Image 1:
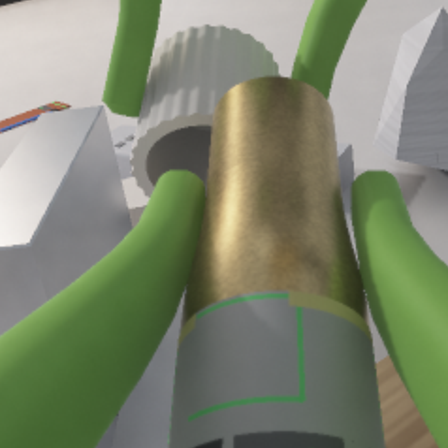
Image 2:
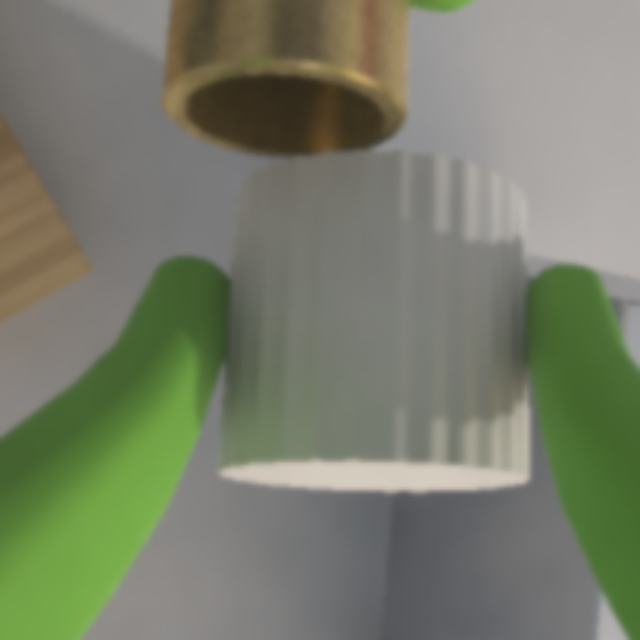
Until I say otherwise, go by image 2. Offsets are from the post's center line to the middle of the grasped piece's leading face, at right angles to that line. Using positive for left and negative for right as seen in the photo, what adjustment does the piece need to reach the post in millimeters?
+9 mm

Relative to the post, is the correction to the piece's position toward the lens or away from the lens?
Toward the lens
